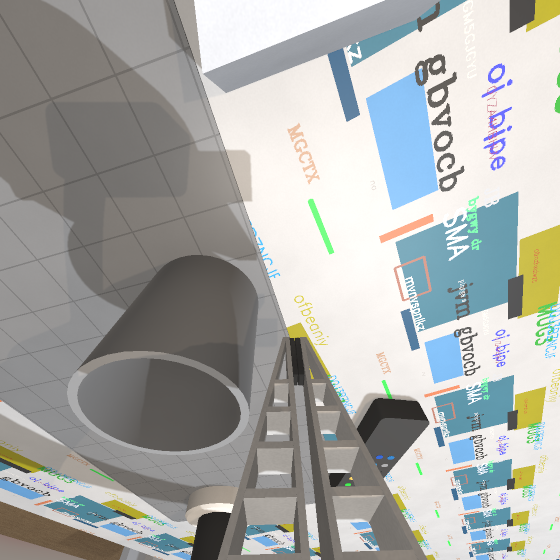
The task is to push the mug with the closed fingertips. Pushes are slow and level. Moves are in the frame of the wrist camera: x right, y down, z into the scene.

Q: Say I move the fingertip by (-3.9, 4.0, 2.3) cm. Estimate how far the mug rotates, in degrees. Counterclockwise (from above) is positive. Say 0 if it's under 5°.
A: -36
